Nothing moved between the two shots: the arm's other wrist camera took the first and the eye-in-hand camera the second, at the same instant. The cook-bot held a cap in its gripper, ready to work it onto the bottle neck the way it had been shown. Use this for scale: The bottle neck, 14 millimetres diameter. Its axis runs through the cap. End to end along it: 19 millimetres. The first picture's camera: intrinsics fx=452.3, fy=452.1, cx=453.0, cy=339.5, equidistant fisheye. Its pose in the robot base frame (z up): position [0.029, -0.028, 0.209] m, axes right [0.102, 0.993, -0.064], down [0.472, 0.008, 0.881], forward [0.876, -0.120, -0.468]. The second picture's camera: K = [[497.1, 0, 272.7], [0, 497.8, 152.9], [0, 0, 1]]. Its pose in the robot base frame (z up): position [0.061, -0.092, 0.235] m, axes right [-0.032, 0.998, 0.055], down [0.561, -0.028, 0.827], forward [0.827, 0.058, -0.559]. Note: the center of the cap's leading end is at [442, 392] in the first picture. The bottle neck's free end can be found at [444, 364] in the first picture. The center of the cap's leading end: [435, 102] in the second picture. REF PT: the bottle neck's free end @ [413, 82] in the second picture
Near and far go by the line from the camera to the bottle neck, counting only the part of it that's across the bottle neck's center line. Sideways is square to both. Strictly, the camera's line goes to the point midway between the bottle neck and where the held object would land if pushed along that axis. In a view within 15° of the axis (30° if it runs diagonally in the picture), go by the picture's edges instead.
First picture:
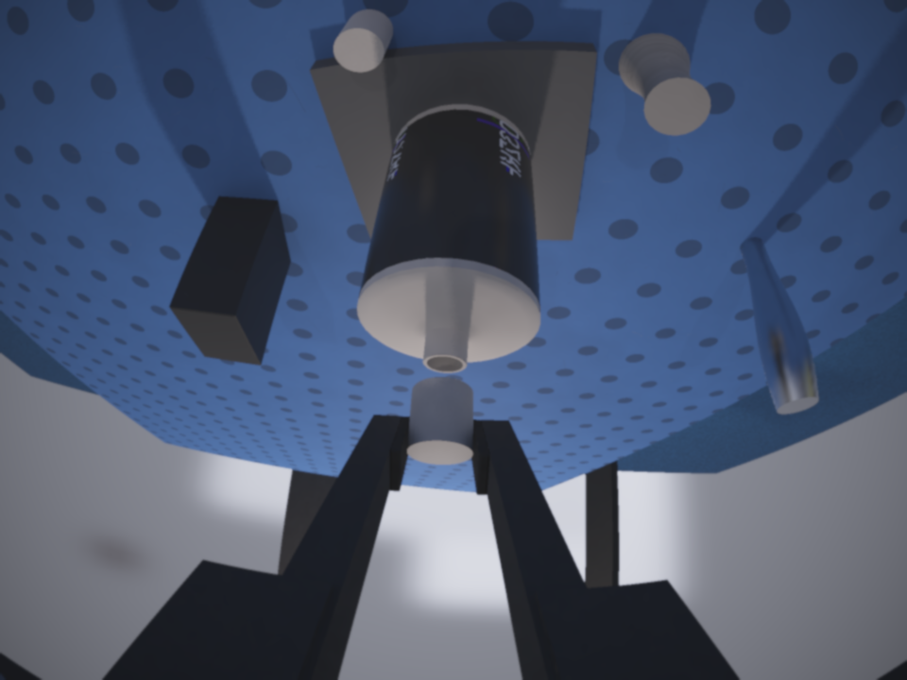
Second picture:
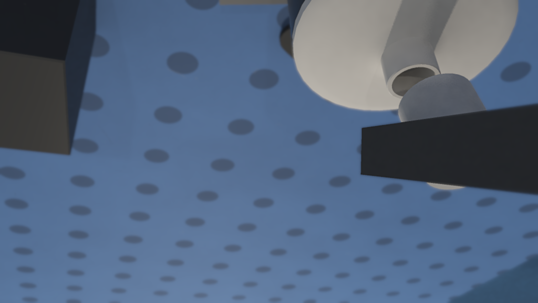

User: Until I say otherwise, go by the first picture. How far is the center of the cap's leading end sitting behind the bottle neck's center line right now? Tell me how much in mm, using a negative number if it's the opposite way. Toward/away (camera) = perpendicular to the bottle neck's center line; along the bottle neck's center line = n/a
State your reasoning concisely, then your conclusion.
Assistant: The first picture: leading end at [442, 392], bottle neck at [444, 364]
The second picture: leading end at [435, 102], bottle neck at [413, 82]
Let g be the gap along the axis, d the offset away from the first picture's camera, and s the offset to the right in the first picture
s ≈ 0.0 mm
In the first picture it looks 8.1 mm out along the axis: 0.91 g + 0.42 d = 8.1
In the second picture it looks 3.4 mm across the axis (right is positive): -0.56 d + 0.83 s = 3.4
Solving: g = 11.7 mm, d = -6.1 mm
=> -6.1
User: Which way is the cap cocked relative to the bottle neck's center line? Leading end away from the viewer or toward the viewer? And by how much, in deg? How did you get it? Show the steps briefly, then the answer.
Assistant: If it were straight, the cap would be seen about 69° from end-on
It's seen about 61° from end-on
Its tail end leans 69 - 61 = 8° toward the viewer, so its leading end points away from the viewer
=> away, 8°
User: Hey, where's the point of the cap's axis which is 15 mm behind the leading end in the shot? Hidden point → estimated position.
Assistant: [440, 439]
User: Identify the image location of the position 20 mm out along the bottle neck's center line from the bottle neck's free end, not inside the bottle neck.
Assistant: [440, 425]
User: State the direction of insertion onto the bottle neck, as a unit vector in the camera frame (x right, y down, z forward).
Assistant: [0.06, -0.88, 0.47]
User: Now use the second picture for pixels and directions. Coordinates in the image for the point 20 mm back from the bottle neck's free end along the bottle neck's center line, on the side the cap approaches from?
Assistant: [431, 145]
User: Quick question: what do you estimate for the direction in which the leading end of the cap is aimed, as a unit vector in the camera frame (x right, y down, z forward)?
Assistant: [-0.11, -0.74, 0.66]
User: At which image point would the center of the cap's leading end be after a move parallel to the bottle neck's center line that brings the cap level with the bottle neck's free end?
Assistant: [423, 66]
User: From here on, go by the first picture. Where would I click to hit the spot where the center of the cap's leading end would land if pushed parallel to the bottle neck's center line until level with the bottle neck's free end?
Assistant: [445, 355]
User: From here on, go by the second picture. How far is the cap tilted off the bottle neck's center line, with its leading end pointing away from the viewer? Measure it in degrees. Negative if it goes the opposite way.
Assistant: +6
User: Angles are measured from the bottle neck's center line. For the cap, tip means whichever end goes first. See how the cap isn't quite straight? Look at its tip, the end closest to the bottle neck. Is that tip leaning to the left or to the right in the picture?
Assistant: Left
